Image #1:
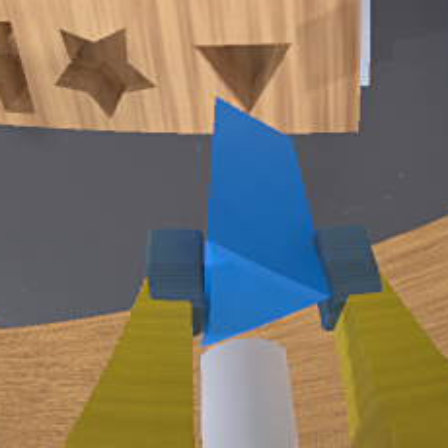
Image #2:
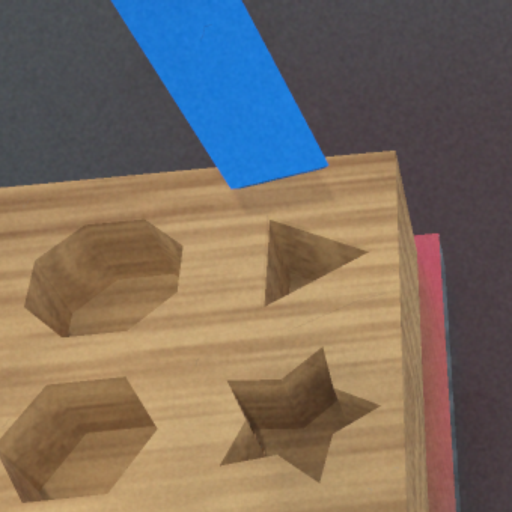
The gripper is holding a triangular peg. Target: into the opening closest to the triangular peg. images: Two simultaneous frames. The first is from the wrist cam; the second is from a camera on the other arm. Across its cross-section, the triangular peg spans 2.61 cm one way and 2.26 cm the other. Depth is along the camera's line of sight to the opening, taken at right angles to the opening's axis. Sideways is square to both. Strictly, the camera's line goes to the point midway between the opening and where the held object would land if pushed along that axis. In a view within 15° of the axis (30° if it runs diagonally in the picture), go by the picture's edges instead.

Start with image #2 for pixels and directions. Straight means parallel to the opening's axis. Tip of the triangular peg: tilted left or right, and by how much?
Right by 10°

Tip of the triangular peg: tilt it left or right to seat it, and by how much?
Left by 10°

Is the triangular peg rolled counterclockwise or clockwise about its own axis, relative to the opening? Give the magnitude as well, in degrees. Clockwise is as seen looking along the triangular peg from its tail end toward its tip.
Clockwise, 35 degrees

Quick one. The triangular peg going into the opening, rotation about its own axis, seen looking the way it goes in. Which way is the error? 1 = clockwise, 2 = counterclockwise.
1

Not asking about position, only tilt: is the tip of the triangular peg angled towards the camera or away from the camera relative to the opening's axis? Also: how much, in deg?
Towards, 12 degrees

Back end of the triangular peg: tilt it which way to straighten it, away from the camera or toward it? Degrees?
Toward the camera, 12°

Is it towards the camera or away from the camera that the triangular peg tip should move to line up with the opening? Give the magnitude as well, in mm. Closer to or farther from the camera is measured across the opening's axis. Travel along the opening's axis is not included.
Towards, 0.2 mm
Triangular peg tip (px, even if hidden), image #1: (239, 136)
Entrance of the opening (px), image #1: (245, 70)
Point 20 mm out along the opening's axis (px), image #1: (238, 102)
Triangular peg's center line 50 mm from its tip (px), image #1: (244, 227)
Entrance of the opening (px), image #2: (300, 256)
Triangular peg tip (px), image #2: (287, 163)
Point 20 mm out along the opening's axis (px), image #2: (280, 202)
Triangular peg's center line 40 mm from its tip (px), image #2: (200, 9)
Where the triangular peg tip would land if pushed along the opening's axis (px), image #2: (317, 251)
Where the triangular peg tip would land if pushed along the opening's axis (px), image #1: (250, 81)
